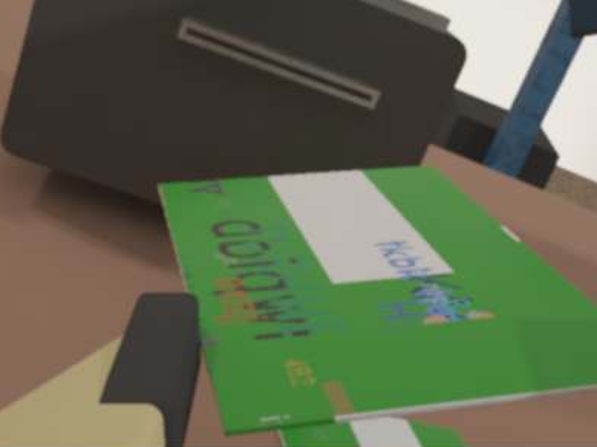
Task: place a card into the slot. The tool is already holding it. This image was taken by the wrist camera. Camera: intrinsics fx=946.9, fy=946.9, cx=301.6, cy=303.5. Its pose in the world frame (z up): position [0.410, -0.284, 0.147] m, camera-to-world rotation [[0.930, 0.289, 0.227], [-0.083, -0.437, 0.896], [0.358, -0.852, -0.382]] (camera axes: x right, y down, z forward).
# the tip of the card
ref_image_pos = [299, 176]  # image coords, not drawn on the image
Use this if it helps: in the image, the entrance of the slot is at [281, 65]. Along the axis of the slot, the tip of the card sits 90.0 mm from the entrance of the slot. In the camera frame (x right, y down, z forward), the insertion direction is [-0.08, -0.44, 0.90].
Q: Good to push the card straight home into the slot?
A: Not yet. Tilt the card's back end 8° to the left, pivoting on its tip. Twist it 21° clockwise, as seen from its back end. Move the card 0.0022 m to the right and 0.0023 m toward the top of the picture. Then slide it straight in.
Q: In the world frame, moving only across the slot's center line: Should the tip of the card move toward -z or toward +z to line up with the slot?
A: +z
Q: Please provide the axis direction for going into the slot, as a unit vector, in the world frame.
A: [0.00, 1.00, 0.00]
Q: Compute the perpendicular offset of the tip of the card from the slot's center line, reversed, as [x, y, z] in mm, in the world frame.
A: [1.2, 0.0, 3.0]
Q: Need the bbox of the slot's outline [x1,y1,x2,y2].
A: [186, 27, 371, 101]
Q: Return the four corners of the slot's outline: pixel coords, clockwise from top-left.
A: [189, 27], [371, 95], [368, 101], [186, 34]
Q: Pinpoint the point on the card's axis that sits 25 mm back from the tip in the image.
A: [330, 220]
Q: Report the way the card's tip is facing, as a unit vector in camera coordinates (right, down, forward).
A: [-0.22, -0.42, 0.88]
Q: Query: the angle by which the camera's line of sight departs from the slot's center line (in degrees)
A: 12
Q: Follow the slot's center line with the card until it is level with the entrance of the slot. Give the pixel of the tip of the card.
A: [273, 74]
